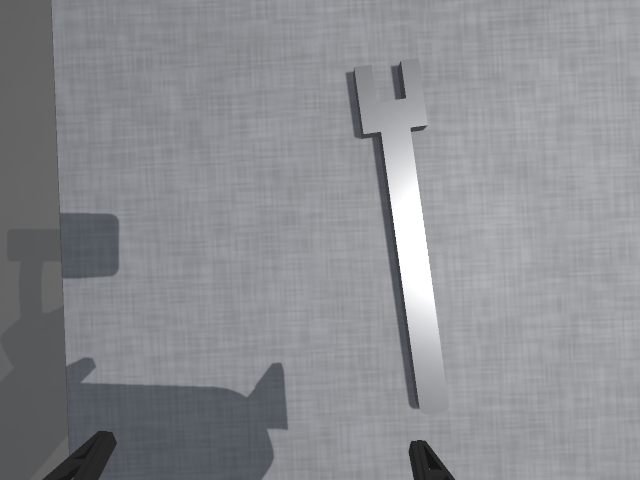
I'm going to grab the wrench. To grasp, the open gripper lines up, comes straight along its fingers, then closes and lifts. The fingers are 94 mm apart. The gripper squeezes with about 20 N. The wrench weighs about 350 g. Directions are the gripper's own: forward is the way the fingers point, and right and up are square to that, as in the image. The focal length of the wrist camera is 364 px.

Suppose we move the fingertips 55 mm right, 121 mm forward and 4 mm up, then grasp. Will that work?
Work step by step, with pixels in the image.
Open fingertips: (306, 241) and (462, 245)
Their height above the table: 9 mm
Way in: clear.
The fingers overlap it by 3 mm from their tips.
Width at the pads: 17 mm
Once gripped, the pads press on it head-on.
Weight: about 350 g
Center of mass: (406, 221)
The pads can hold that.
Answer: Yes
